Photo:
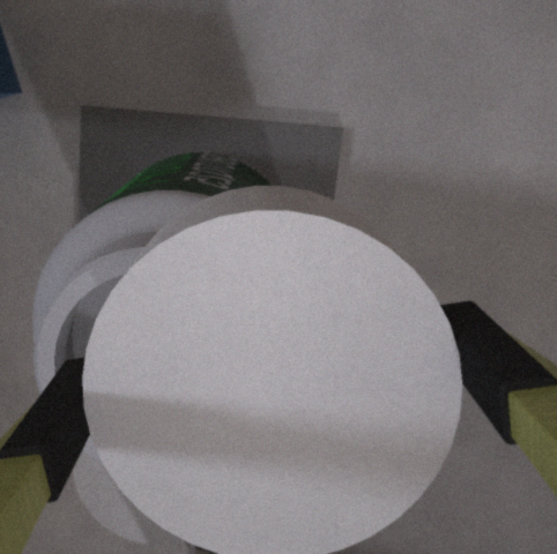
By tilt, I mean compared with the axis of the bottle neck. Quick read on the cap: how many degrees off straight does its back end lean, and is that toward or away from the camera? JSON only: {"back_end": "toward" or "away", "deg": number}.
{"back_end": "toward", "deg": 2}

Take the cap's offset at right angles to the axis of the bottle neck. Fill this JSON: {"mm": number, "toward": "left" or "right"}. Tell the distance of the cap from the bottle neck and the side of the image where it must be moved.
{"mm": 20.1, "toward": "left"}

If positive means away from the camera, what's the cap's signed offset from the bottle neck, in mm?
-13.3 mm
